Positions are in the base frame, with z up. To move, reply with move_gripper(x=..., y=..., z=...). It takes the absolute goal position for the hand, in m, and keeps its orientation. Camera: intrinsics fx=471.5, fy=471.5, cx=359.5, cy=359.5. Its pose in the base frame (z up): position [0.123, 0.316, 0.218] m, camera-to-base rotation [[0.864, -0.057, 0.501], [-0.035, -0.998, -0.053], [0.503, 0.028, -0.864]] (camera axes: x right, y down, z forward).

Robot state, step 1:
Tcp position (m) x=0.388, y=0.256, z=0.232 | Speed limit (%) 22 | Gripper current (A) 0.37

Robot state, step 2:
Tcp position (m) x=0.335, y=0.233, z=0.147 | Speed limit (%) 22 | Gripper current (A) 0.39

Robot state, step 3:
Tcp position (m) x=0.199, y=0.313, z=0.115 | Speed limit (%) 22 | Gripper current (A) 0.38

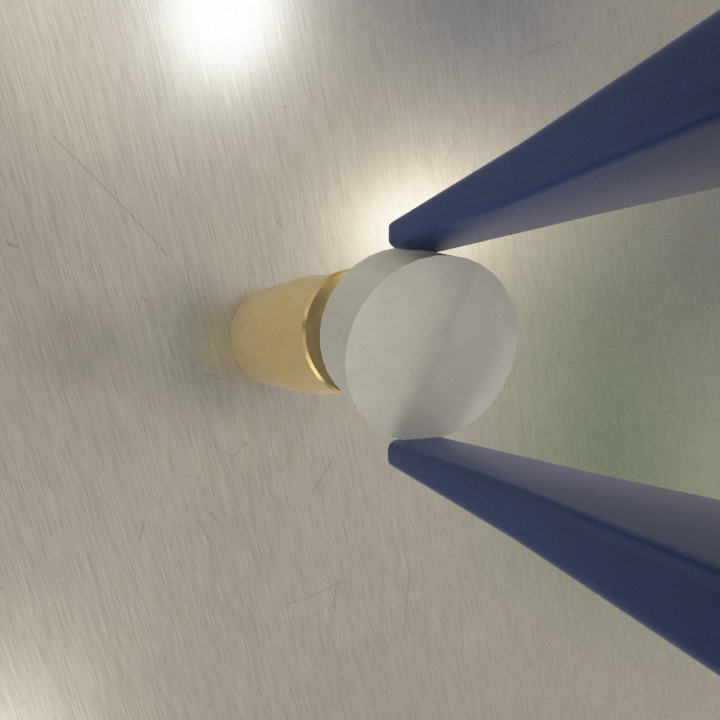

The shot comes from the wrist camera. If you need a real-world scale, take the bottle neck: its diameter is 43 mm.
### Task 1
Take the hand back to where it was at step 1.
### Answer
move_gripper(x=0.388, y=0.256, z=0.232)
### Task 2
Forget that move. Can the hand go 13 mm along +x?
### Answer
move_gripper(x=0.212, y=0.313, z=0.115)
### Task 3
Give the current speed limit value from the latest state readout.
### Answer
22%
